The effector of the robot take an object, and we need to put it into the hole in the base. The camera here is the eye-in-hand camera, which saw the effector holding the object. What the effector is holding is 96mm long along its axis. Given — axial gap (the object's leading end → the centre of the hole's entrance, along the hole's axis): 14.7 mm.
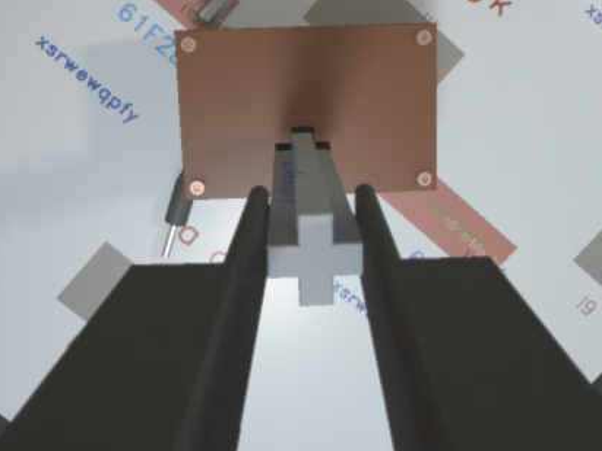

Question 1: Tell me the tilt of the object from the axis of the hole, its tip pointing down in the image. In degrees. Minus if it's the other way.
0

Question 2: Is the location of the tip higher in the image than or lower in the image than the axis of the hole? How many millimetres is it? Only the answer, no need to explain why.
Higher, 0.9 mm
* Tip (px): [301, 159]
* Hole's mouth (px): [303, 153]
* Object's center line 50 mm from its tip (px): [307, 197]
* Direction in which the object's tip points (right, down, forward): [-0.07, -0.14, 0.99]
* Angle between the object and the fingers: 3°
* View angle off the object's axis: 13°
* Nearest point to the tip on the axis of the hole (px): [303, 162]
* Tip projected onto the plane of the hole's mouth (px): [301, 151]
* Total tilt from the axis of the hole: 1°
